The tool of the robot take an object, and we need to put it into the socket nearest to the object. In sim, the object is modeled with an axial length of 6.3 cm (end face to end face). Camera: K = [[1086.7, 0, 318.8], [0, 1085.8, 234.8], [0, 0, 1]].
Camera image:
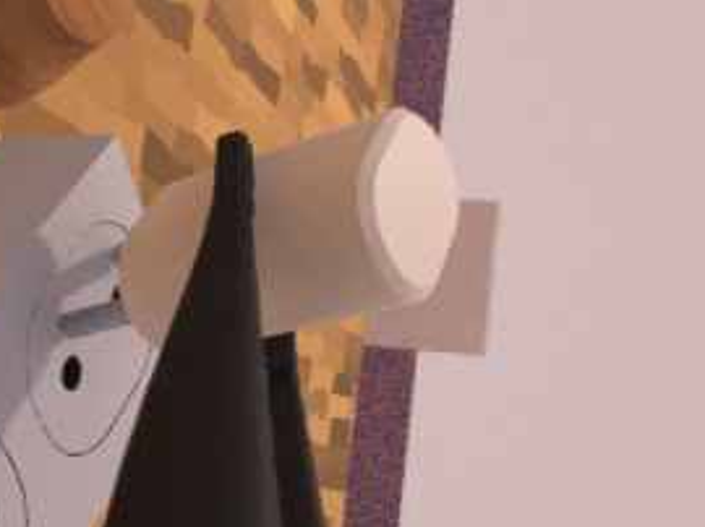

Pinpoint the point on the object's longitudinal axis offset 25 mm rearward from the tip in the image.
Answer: [207, 258]
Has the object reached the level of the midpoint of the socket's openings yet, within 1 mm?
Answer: Yes
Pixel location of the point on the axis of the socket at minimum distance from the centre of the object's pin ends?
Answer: [101, 336]
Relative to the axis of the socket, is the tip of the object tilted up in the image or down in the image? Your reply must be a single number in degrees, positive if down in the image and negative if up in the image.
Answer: 12
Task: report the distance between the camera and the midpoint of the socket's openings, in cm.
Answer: 19.2 cm
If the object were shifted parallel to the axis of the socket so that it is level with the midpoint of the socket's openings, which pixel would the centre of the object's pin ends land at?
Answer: [88, 290]
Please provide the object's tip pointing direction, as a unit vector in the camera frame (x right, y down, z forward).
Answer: [-0.83, 0.23, 0.51]
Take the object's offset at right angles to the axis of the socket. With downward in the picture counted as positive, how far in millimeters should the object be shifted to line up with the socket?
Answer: +7.7 mm
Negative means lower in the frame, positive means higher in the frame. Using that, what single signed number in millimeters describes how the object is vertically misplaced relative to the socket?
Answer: +7.7 mm
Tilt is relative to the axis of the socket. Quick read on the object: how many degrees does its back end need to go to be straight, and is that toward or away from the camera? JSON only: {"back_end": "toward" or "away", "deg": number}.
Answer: {"back_end": "away", "deg": 13}
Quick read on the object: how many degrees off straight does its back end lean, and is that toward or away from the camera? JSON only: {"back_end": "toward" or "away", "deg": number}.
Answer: {"back_end": "toward", "deg": 13}
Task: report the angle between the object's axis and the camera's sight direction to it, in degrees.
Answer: 47
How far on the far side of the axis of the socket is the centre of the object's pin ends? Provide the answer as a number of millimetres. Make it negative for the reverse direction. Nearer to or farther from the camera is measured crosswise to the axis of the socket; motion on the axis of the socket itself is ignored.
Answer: -3.3
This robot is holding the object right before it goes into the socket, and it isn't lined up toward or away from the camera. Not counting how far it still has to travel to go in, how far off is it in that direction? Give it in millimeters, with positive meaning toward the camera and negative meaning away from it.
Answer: +3.3 mm
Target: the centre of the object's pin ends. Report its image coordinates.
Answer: [93, 290]
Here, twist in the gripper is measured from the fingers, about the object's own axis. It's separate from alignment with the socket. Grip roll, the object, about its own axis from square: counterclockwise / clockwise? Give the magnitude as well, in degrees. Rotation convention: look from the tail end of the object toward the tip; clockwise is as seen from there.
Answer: 0 degrees
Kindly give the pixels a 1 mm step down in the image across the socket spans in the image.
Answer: 5.8
